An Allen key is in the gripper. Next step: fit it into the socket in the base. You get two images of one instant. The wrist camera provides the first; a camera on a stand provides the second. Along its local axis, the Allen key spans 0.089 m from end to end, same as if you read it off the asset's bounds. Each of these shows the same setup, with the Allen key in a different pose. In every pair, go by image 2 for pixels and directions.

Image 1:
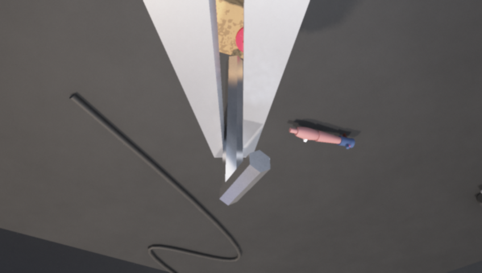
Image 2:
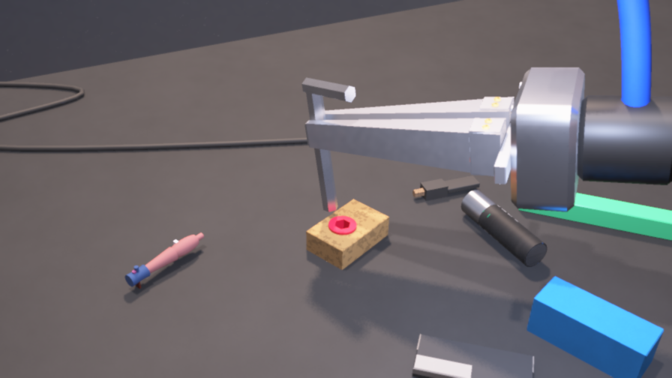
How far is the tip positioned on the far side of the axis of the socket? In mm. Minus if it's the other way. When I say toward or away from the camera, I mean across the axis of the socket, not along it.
13
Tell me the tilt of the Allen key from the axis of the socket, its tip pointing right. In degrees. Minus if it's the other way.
8
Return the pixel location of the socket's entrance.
(342, 224)
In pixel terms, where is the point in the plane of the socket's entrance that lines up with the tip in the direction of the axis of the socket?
(330, 211)

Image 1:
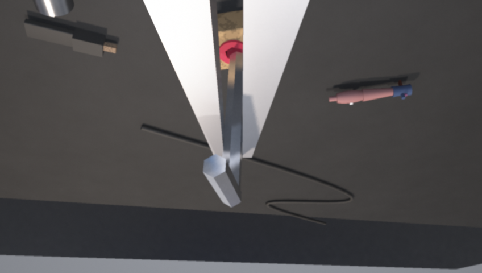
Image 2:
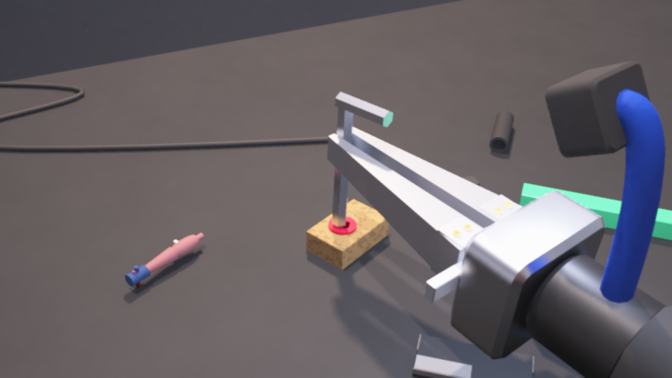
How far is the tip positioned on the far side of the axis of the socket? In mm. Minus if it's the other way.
-1
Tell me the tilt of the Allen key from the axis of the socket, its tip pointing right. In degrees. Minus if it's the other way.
-2
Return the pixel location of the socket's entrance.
(342, 224)
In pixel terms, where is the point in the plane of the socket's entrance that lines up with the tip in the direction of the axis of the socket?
(339, 225)

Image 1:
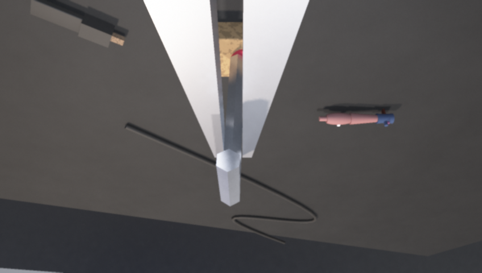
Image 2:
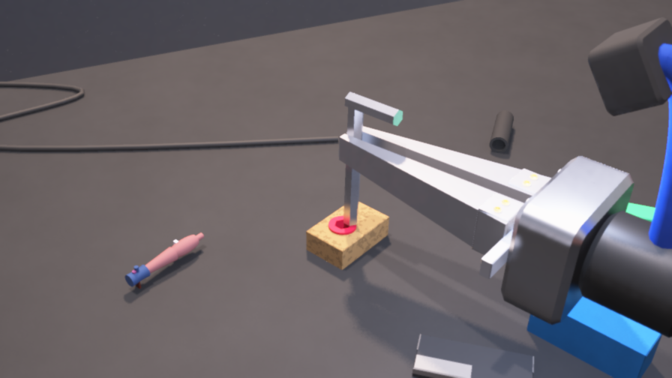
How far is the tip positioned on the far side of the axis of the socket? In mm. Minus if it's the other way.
2
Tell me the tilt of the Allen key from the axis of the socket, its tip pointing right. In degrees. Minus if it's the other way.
0
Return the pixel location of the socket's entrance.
(342, 224)
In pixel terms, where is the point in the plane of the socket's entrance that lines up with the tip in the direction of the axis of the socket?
(350, 223)

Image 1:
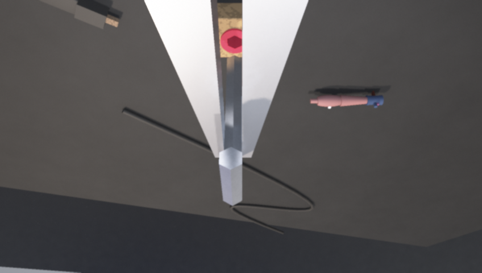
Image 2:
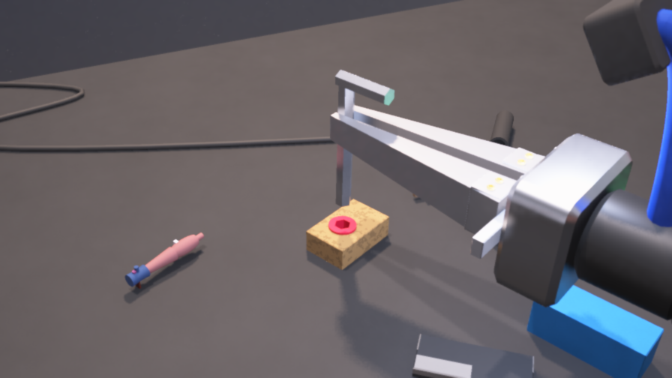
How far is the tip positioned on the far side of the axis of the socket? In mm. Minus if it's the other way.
0
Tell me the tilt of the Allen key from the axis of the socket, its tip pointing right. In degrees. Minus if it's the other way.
0
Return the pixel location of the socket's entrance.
(342, 224)
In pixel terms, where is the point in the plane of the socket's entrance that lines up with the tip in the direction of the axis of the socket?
(342, 224)

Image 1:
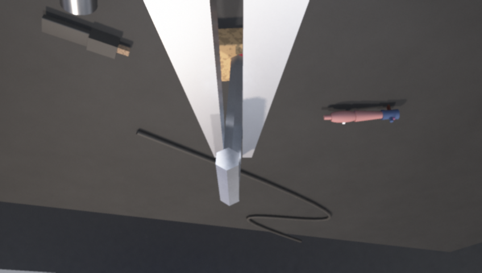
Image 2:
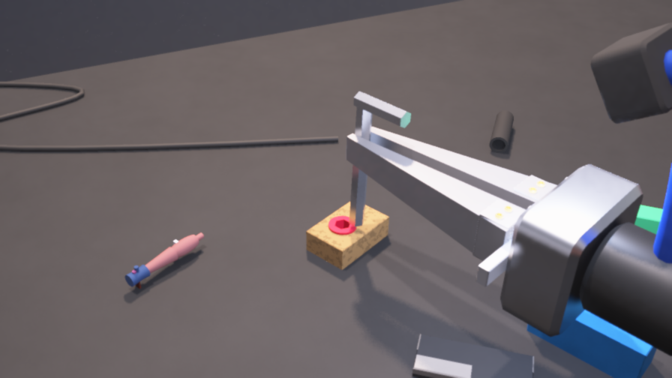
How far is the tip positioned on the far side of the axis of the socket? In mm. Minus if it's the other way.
-3
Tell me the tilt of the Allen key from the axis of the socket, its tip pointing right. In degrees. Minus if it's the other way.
-1
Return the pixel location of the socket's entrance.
(342, 224)
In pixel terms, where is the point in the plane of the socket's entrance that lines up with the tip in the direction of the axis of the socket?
(356, 227)
